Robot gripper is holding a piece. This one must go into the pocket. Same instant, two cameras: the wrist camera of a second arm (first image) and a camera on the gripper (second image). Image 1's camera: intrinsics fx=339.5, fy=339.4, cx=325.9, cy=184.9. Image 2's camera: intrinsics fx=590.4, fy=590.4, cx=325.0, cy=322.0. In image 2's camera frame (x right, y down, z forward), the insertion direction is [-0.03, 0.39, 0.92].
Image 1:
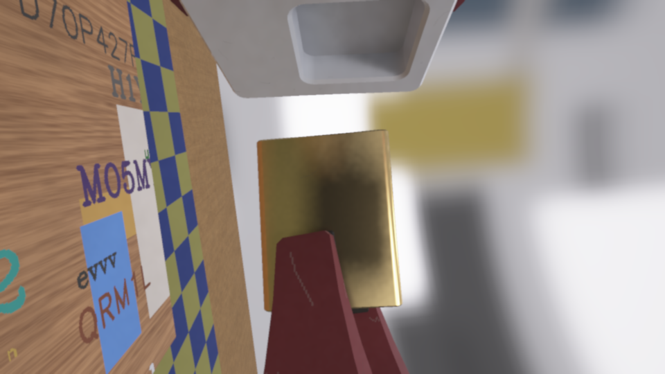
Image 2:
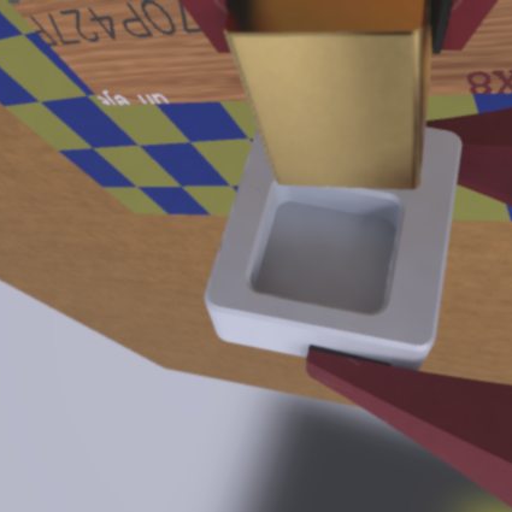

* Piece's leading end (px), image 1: (326, 147)
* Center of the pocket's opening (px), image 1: (355, 49)
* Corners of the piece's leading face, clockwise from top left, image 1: (254, 140), (388, 128), (380, 153), (283, 161)
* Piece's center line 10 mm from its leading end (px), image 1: (330, 196)
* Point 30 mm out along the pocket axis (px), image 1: (362, 175)
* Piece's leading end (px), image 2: (354, 129)
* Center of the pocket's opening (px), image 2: (327, 241)
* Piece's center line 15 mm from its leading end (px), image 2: (344, 56)
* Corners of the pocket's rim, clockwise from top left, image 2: (277, 176), (403, 199), (382, 313), (245, 287)
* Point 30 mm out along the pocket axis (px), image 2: (334, 137)
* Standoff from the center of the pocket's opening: 24.5 mm
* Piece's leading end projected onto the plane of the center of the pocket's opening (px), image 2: (345, 214)
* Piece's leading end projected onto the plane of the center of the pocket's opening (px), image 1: (324, 44)

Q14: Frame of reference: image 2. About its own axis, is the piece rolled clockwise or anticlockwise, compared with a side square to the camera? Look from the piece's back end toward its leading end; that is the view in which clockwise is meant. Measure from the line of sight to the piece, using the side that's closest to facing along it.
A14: Clockwise

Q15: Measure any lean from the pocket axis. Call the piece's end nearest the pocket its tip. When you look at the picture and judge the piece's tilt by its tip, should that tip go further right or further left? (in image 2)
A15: The tip should go further left.

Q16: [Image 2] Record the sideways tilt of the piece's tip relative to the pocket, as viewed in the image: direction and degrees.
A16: Right, 9°

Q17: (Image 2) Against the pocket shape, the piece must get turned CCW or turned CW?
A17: CW

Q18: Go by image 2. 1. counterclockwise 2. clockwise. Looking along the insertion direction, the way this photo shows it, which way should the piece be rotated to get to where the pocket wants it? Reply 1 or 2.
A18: 2

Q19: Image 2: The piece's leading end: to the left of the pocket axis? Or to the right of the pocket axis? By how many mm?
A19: 3.1 mm right

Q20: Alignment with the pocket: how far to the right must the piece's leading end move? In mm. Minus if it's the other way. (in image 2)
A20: -3.1

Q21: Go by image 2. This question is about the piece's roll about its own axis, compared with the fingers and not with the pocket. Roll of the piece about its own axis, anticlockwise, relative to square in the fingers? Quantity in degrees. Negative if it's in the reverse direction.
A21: -7

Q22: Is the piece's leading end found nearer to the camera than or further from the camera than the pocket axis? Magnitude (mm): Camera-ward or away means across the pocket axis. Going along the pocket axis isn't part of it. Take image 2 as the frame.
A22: 6.7 mm further

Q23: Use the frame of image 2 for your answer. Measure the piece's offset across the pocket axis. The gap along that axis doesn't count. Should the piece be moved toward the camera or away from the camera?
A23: toward the camera

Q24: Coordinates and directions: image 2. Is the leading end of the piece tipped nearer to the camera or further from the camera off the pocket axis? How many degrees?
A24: 1° further

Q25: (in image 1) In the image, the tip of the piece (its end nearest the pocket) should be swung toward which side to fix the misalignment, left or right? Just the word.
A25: right

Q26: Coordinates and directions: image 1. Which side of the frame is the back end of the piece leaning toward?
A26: Right

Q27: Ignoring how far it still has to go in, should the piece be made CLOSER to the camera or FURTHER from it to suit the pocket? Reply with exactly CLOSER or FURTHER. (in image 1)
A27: FURTHER

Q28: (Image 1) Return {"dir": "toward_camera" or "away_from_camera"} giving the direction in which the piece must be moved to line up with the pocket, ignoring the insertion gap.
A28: {"dir": "away_from_camera"}
